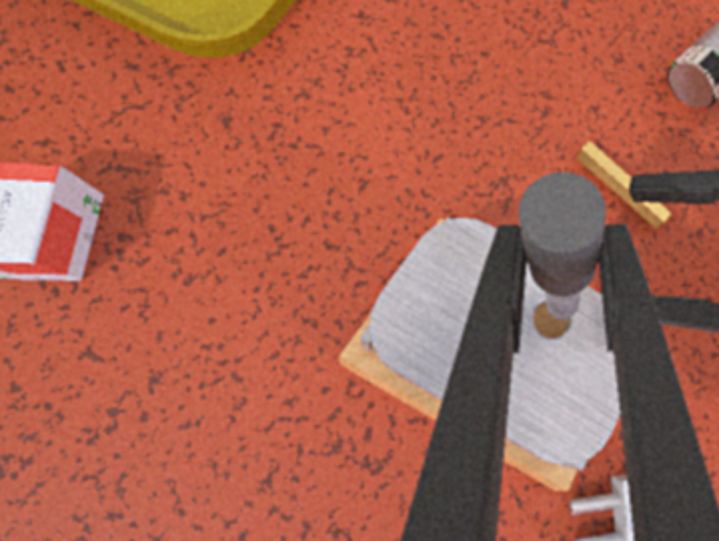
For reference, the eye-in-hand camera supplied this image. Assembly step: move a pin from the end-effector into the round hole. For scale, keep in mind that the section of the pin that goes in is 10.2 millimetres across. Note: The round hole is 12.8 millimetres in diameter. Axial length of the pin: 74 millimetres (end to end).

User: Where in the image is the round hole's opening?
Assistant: (553, 317)
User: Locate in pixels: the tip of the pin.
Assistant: (563, 303)
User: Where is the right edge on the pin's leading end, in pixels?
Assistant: (577, 303)
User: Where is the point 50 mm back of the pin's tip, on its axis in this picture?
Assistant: (562, 251)
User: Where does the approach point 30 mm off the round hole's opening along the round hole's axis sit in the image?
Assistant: (583, 294)
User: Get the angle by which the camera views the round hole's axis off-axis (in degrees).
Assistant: 20°
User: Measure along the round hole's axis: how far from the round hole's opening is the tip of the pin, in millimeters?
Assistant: 11 mm
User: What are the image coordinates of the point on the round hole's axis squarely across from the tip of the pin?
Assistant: (562, 310)
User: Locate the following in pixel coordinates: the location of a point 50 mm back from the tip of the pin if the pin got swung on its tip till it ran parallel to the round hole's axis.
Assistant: (626, 252)
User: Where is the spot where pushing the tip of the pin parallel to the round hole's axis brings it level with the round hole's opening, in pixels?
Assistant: (553, 310)
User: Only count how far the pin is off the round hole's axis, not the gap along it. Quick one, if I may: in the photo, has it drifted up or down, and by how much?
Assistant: Up, 2 mm
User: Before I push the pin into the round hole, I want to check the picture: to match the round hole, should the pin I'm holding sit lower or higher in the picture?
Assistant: lower
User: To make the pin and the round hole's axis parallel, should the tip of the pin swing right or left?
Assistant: Left
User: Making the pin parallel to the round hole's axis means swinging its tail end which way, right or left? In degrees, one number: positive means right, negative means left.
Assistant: 17
